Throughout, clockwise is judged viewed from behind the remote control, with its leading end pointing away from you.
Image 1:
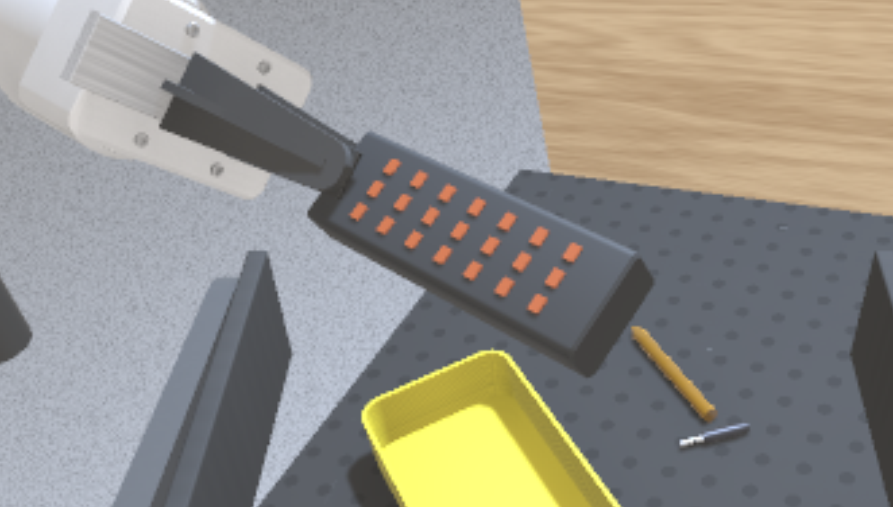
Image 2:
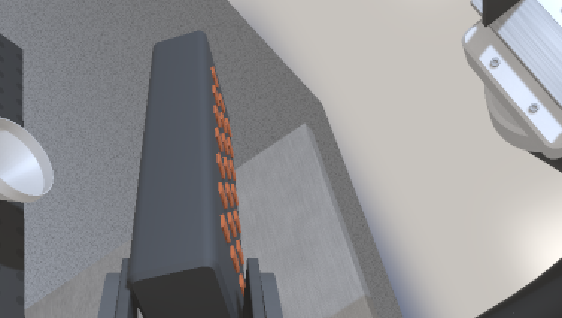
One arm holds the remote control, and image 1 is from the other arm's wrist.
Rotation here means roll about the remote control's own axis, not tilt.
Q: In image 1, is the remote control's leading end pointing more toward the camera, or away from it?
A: Toward
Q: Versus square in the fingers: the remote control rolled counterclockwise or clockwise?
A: Counterclockwise
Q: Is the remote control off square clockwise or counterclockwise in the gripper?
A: Counterclockwise
